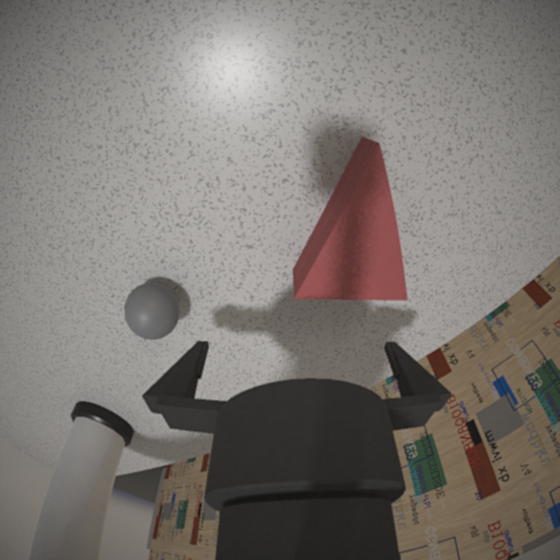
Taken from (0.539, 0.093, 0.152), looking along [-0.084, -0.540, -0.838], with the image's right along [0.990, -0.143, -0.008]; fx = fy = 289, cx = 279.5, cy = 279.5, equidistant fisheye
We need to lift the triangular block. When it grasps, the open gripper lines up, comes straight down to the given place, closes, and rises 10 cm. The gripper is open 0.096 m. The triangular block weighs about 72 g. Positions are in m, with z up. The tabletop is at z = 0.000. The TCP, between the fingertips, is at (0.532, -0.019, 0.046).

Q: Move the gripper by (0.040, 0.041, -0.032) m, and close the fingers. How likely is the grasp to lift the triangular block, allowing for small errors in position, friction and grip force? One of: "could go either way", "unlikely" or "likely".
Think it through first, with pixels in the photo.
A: Open fingertips: (271, 239) and (436, 245)
Their height above the table: 0.014 m
Way in: clear.
The fingers overlap it by 0.016 m from their tips.
Width at the pads: 0.044 m
Once gripped, the pads press on it about 20° from head-on.
Weight: about 72 g
Center of mass: (356, 242), 0.001 m horizontally from the middle of where it's gripped
The pads can hold that.
Answer: likely

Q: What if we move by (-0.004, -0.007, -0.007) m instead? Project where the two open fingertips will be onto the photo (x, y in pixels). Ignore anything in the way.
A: (207, 344) and (373, 345)

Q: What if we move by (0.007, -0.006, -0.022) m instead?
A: (229, 324) and (384, 325)

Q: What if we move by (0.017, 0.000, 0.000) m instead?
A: (239, 341) and (413, 339)

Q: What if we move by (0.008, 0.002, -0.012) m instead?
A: (224, 324) and (391, 325)

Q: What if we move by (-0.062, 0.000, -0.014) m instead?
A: (126, 332) and (274, 340)

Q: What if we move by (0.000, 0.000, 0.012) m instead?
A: (204, 360) and (390, 360)

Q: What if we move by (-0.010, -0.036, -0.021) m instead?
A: (216, 359) and (357, 360)
